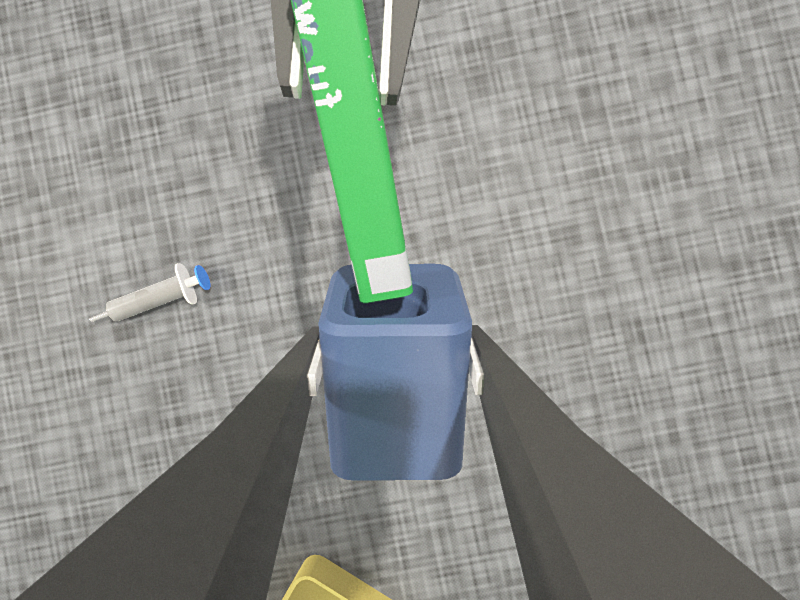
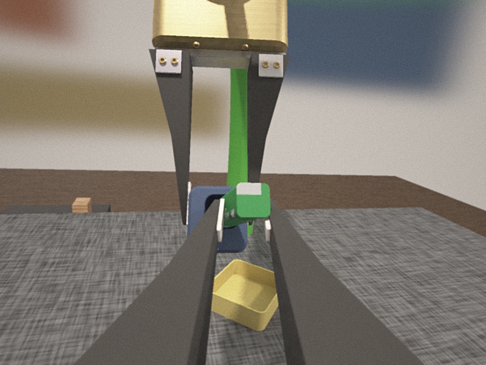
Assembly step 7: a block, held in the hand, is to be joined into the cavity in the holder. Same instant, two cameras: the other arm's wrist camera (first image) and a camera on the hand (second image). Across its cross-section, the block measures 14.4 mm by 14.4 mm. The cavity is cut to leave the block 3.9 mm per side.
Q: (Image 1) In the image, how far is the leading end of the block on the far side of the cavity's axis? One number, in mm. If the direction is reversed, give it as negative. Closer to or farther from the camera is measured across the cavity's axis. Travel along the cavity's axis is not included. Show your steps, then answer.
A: Tip at (386, 288), cavity at (386, 297)
Gap along the axis ≈ 1.5 mm
Pushed straight in, it lands at (386, 293)
Its miss has a component of 4.8 px further from the camera
Scale that way ≈ 1.57 px/mm
Offset = 4.8 / 1.57 = 3.1 mm
Answer: 3.1
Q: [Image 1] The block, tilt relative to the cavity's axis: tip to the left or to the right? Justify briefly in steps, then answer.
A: Tip at (386, 288)
50 mm back along its center line: (347, 95)
If it were straight, that would be at (383, 91)
The difference has a component of 35.8 px to the left
At about 4.32 px/mm, that's 35.8 / 4.32 = 8.3 mm
Its back end leans asin(8.3 / 50) = 10° that way, so its tip points to the right
Answer: Right
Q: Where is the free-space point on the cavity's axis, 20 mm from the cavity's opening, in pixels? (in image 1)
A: (385, 226)
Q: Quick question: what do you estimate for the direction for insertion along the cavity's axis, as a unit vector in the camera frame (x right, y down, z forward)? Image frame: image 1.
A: [0.01, 0.90, 0.44]
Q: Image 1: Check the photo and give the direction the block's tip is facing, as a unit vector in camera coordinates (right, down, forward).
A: [0.17, 0.88, 0.44]
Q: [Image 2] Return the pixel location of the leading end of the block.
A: (221, 216)
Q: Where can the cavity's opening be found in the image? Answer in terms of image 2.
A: (221, 211)
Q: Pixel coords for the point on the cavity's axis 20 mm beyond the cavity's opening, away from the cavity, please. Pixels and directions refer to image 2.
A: (221, 208)
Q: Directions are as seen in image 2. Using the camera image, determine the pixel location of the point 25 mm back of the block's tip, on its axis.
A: (229, 212)
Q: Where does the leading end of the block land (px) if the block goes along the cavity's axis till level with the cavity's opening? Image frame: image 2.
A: (221, 216)
